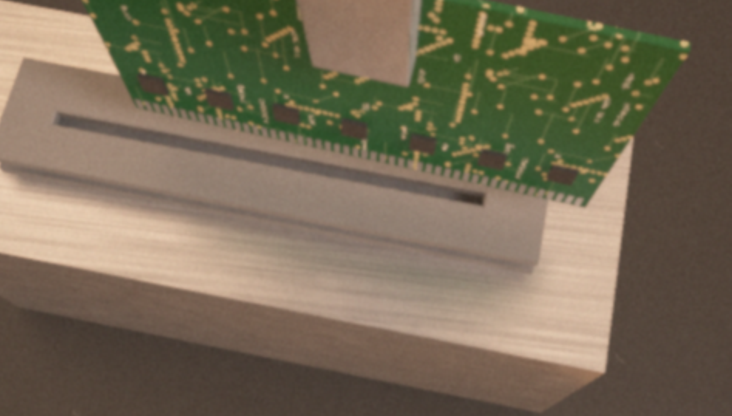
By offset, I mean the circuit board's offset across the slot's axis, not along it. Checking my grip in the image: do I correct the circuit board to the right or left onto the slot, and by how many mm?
Left, 20.2 mm
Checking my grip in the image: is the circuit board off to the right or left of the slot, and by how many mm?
Right, 20.2 mm
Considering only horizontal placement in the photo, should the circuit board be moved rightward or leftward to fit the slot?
It should be moved leftward.
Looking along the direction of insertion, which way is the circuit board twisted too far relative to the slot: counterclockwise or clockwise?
clockwise
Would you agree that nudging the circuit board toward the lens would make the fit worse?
Yes
